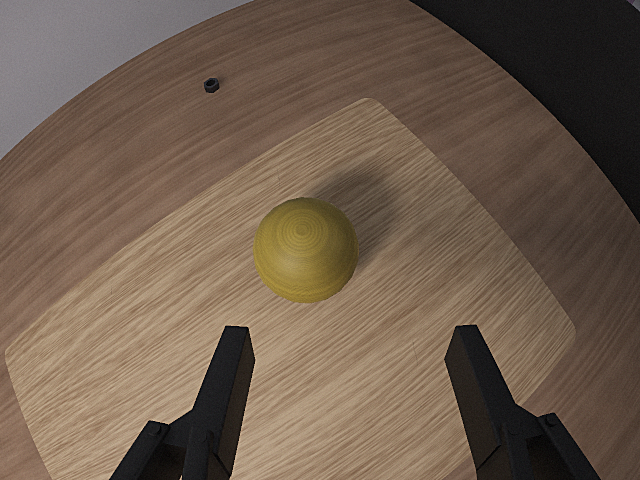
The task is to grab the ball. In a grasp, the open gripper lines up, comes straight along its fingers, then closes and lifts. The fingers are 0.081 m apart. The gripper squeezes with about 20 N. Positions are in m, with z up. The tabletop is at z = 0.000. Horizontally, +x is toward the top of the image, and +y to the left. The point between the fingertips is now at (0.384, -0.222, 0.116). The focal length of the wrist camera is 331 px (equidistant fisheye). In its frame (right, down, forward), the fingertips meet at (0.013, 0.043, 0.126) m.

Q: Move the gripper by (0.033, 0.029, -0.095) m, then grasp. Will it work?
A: No.
